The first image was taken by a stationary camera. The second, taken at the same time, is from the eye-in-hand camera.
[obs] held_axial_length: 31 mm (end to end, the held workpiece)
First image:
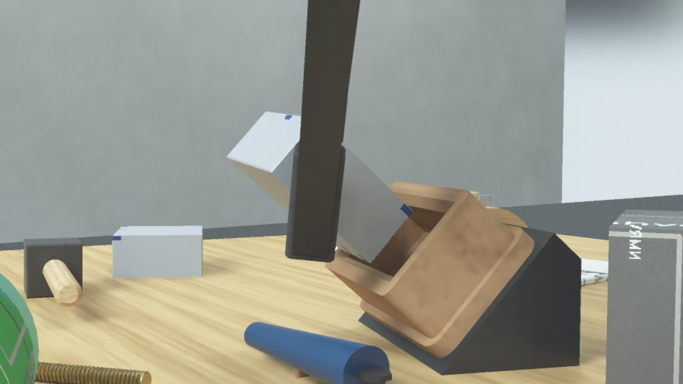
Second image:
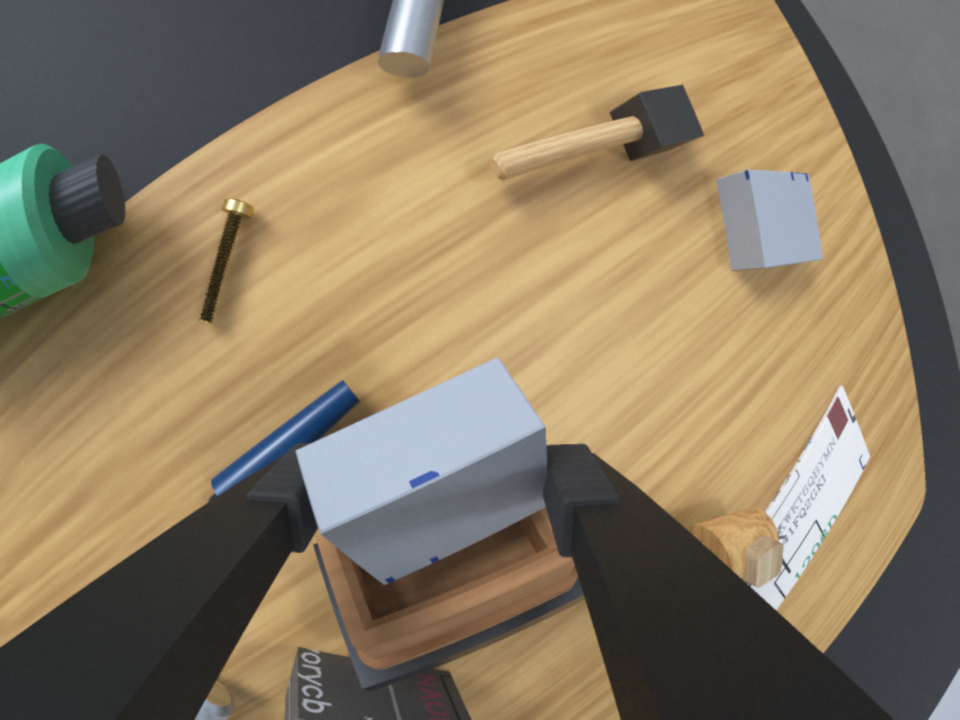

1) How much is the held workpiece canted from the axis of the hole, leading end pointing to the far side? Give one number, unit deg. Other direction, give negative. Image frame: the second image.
2
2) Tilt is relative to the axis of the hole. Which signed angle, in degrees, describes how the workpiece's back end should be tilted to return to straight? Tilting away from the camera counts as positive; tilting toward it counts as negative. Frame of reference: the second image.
+2°
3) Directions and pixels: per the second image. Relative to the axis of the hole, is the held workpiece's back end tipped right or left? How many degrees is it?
Left, 7 degrees
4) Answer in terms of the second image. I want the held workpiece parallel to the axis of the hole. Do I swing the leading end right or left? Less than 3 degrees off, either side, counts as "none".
Left
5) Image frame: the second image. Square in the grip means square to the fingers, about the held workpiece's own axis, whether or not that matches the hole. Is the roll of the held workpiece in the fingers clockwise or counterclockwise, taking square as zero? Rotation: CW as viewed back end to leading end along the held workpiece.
Counterclockwise
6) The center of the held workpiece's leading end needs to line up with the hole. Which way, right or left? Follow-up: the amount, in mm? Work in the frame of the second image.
Left, 3 mm
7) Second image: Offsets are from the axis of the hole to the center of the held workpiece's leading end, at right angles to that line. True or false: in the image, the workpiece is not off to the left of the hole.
True
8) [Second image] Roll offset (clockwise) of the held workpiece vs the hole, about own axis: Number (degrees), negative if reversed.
-1
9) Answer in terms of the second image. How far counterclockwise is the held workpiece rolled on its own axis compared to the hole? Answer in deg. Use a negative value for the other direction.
1
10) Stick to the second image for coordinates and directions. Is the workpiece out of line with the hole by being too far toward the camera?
No
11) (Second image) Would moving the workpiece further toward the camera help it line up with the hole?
Yes
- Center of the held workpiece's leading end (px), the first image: x=360, y=225
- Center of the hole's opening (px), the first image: x=389, y=231
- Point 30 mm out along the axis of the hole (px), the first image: x=298, y=148
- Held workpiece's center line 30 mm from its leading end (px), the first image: x=272, y=142
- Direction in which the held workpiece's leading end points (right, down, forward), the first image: [0.68, 0.64, 0.36]
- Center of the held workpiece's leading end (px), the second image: x=451, y=515
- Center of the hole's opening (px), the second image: x=443, y=544
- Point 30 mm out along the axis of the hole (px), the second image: x=429, y=477
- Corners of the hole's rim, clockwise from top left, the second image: x=342, y=539, x=509, y=474, x=548, y=544, x=370, y=618
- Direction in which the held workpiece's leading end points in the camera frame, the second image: [0.13, 0.62, 0.78]
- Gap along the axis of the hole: 6 mm
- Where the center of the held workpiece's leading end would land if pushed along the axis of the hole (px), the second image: x=452, y=526
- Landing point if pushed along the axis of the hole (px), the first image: x=377, y=240
